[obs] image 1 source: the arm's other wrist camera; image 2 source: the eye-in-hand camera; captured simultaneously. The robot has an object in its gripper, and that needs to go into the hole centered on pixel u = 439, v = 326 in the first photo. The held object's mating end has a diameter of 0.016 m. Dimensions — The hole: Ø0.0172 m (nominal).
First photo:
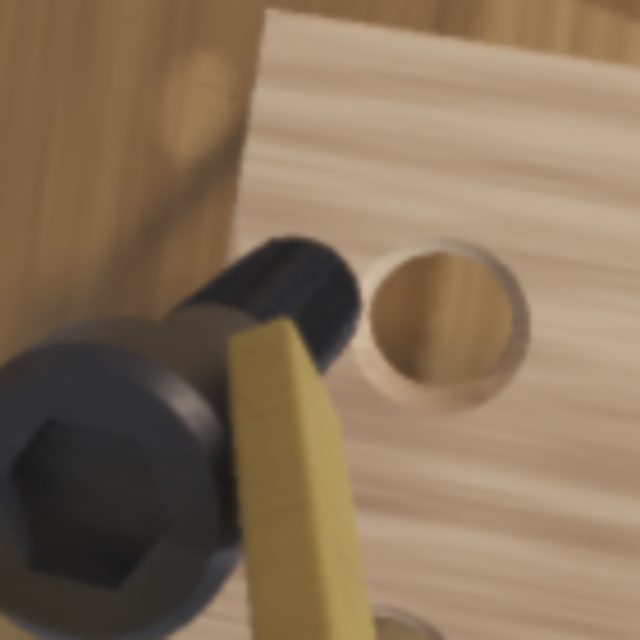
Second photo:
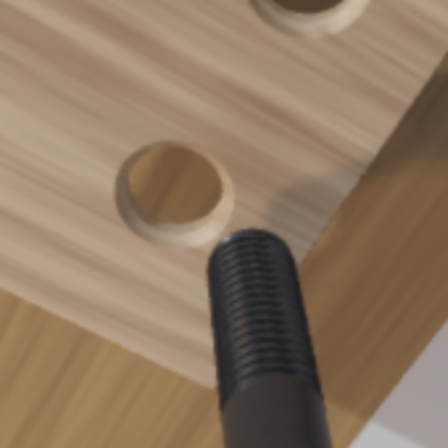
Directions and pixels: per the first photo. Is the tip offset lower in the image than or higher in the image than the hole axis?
Higher

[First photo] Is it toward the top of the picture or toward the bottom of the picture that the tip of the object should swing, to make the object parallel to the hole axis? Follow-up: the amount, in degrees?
1° down

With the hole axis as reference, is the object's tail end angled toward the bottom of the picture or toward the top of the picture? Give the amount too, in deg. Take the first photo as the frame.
1° down

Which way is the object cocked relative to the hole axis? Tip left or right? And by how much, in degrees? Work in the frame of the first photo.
6° right
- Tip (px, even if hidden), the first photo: (297, 300)
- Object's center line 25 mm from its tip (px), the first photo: (251, 343)
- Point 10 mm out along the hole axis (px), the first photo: (438, 341)
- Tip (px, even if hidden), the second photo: (250, 265)
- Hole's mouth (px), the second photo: (174, 196)
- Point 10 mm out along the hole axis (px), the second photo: (169, 223)
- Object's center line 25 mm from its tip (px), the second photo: (262, 346)
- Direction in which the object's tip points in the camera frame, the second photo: [-0.11, -0.60, 0.79]
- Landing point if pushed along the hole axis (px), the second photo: (252, 245)
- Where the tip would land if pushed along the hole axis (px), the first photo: (302, 290)
